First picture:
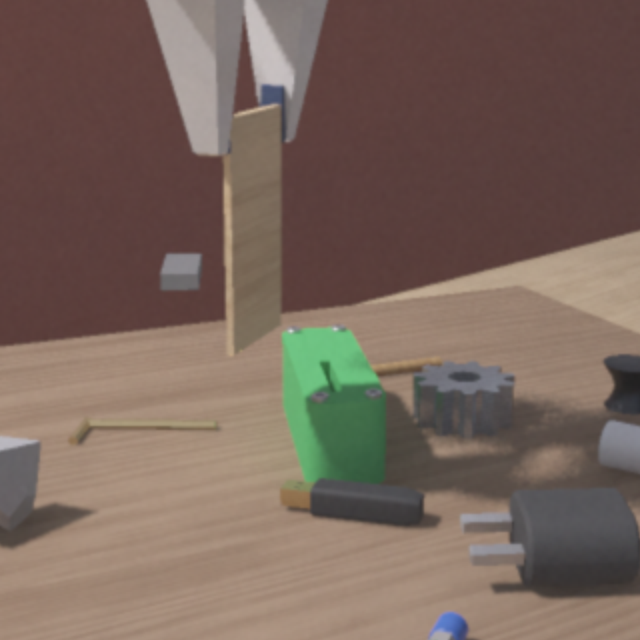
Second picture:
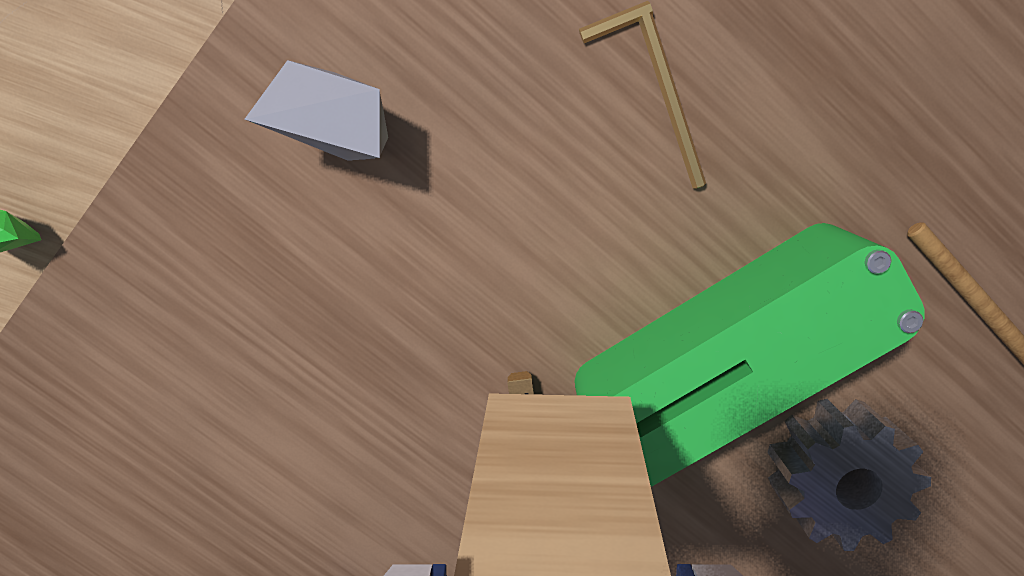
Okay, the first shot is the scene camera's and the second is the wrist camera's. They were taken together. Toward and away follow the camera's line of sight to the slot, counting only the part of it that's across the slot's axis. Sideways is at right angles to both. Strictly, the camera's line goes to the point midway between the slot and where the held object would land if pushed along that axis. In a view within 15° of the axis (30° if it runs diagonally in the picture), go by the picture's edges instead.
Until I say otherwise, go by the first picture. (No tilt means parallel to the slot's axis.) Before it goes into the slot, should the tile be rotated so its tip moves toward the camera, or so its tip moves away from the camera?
It should be rotated so its tip moves toward the camera.

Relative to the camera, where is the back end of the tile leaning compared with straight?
Toward the camera

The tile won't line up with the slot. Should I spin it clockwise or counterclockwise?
Spin it 33° counterclockwise.

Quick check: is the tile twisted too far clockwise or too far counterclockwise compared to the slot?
clockwise

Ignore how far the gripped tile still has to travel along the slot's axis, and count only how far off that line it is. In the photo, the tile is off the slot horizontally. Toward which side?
The left side

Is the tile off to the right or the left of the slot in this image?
The left

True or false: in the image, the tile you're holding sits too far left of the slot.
True

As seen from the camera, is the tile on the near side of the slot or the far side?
near
